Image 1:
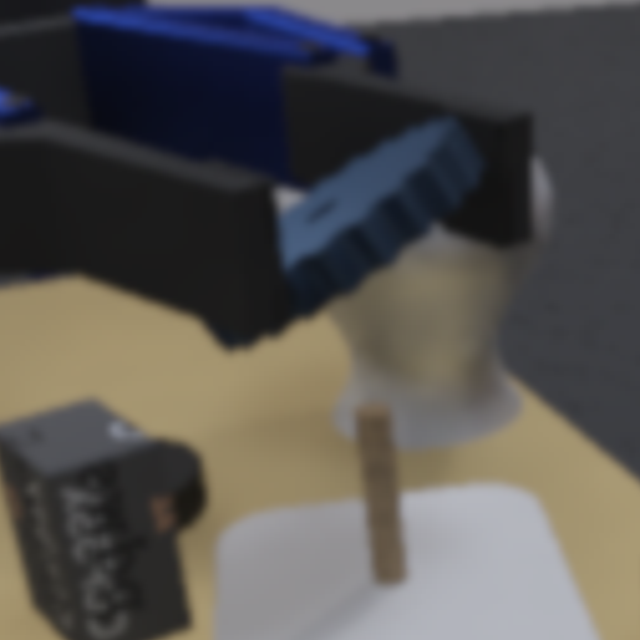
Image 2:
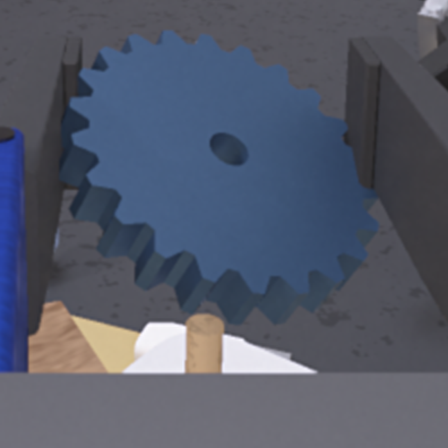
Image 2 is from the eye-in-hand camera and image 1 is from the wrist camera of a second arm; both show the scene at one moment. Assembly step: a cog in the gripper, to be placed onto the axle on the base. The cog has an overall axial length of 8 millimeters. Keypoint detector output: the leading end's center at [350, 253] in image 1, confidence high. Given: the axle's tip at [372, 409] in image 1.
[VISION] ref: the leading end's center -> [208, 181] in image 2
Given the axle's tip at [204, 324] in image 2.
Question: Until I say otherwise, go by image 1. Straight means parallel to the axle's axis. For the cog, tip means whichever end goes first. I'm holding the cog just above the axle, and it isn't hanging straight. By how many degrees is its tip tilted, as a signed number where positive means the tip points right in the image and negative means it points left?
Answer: 30°
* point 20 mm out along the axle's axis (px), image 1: [360, 299]
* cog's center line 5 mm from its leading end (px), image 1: [332, 228]
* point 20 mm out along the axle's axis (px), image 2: [207, 220]
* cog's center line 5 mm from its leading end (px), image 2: [221, 161]
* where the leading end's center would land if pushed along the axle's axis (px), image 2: [205, 328]
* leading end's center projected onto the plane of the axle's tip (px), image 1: [367, 408]
